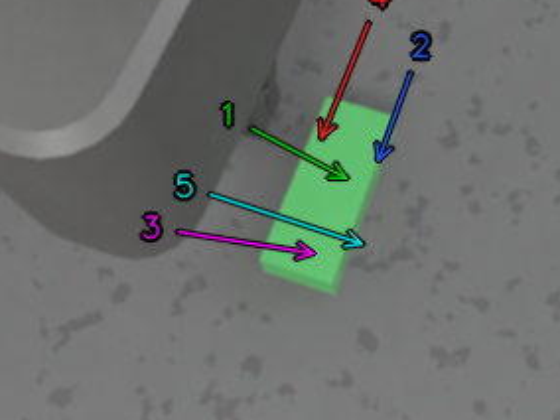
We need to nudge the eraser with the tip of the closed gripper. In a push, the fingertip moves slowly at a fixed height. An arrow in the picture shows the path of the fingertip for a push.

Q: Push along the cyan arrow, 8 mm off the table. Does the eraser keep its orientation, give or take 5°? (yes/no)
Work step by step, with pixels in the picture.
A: The push goes from [209, 194] to [361, 243].
In the picture, it goes mostly right.
The center of mass is at [330, 192].
The push's line passes below the center of mass.
Pushing right, below the center of mass, turns it counterclockwise.
Answer: no
